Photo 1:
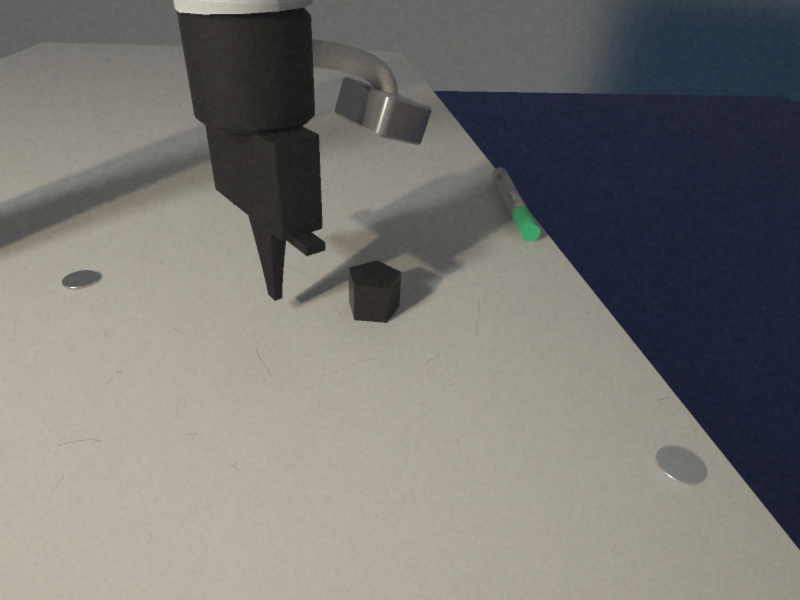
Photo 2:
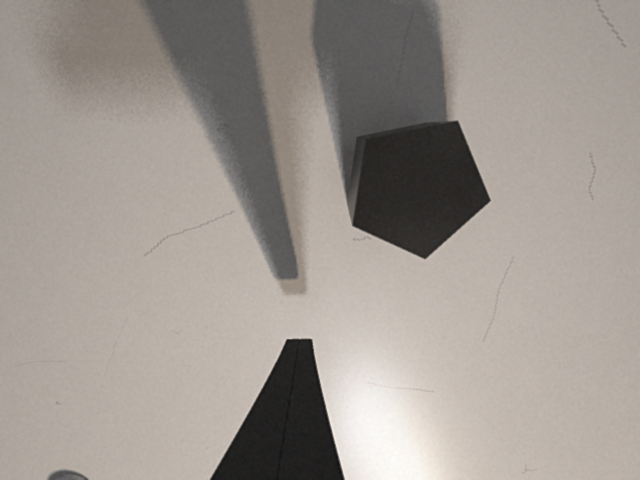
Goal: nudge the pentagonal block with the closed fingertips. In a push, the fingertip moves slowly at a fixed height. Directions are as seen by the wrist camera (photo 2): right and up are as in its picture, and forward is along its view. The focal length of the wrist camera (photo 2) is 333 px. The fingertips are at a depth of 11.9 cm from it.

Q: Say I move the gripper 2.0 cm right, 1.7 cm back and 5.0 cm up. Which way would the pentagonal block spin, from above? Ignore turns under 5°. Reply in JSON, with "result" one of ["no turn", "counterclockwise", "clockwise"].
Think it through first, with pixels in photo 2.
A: The push goes from (299, 344) to (362, 198).
In photo 2, it goes mostly up.
The center of mass is at (405, 183).
The push's line passes left of the center of mass.
Pushing up, left of the center of mass, turns it clockwise.
Answer: {"result": "clockwise"}
